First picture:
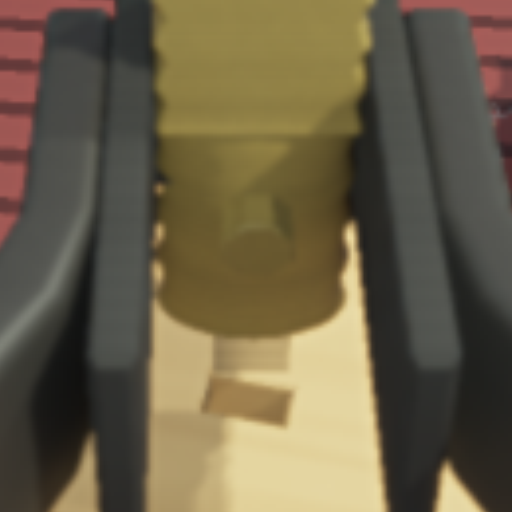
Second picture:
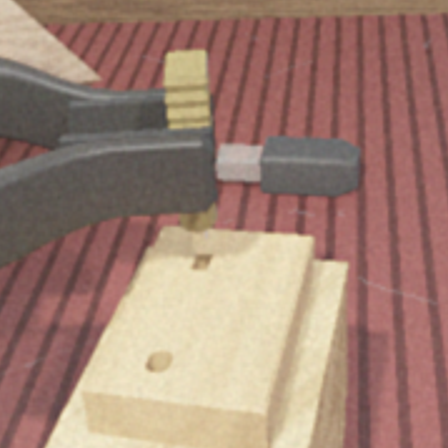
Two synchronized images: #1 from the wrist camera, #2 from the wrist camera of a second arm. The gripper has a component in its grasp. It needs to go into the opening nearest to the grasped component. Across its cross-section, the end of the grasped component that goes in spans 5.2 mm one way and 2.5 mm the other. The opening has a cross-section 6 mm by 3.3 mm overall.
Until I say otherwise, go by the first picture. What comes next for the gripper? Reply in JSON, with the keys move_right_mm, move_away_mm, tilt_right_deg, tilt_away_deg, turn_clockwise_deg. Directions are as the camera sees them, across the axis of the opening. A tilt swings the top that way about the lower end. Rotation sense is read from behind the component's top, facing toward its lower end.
{"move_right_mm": -0.2, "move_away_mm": 0.0, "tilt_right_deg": 0, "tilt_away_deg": 0, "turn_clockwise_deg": 13}
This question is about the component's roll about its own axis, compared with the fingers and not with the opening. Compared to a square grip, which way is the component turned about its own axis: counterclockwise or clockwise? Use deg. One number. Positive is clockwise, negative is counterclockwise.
0
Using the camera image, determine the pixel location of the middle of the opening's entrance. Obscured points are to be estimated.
[246, 398]
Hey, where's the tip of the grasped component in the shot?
[250, 358]
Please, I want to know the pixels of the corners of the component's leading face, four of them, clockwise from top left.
[211, 343], [287, 343], [289, 373], [212, 373]
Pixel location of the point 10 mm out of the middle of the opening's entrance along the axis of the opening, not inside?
[249, 301]
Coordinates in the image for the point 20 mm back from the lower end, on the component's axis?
[256, 143]
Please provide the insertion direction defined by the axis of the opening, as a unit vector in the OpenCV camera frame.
[0.00, 0.82, 0.57]
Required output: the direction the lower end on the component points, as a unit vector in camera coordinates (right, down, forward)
[0.00, 0.82, 0.58]
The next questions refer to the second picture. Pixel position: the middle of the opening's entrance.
[201, 261]
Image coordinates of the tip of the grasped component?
[200, 243]
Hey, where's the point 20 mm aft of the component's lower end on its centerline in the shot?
[193, 154]
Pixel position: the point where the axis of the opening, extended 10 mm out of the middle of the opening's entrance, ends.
[198, 218]
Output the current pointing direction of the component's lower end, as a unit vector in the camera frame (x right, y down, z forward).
[0.10, 0.85, 0.51]
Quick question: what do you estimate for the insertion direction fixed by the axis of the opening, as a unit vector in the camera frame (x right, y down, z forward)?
[0.10, 0.85, 0.51]
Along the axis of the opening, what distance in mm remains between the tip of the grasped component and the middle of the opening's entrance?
4.2 mm
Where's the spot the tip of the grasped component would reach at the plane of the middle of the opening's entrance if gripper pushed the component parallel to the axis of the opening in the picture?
[201, 261]
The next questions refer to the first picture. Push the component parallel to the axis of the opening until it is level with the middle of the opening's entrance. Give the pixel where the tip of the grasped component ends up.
[249, 398]
